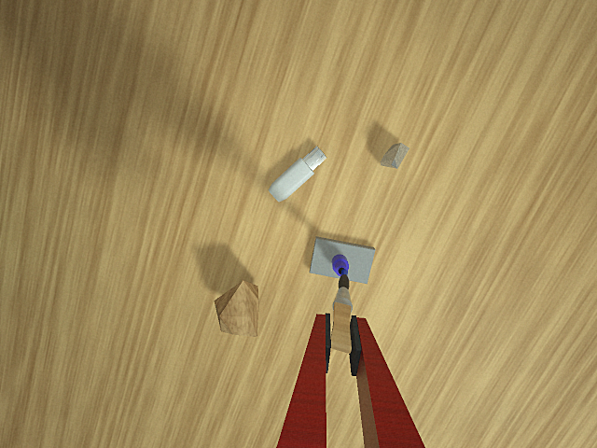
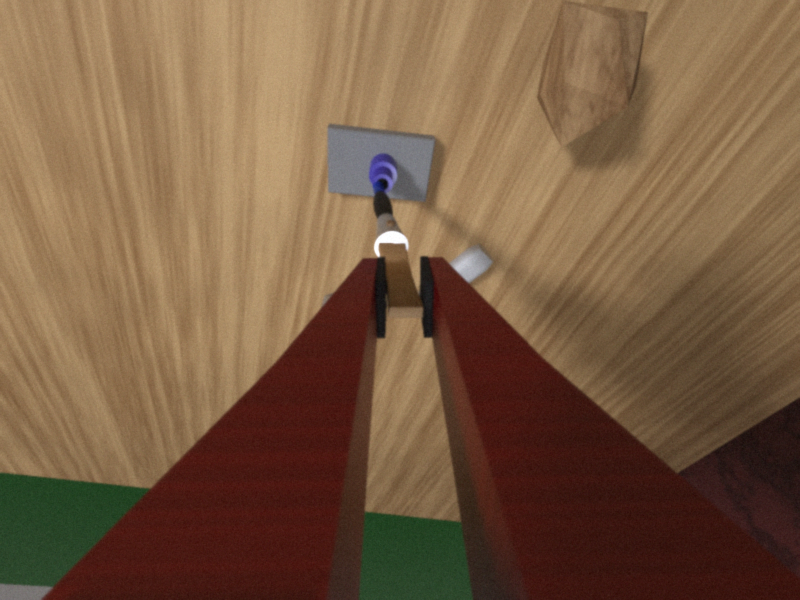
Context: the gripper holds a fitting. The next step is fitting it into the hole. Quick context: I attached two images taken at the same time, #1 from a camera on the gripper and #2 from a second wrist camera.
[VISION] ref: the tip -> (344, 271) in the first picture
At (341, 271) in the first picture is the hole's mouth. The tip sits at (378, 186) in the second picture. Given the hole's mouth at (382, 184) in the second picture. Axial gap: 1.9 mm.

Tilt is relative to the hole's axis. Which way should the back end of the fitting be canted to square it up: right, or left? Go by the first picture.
It should be canted right.
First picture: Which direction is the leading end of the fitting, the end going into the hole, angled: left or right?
right
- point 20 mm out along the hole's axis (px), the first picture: (344, 281)
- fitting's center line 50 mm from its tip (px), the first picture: (342, 305)
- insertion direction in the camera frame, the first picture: [0.06, -0.18, 0.98]
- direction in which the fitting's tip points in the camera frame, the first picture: [0.18, -0.18, 0.97]
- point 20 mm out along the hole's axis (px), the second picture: (381, 204)
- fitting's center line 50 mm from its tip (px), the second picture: (391, 244)
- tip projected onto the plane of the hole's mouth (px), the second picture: (378, 184)
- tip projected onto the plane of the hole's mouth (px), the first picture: (344, 271)
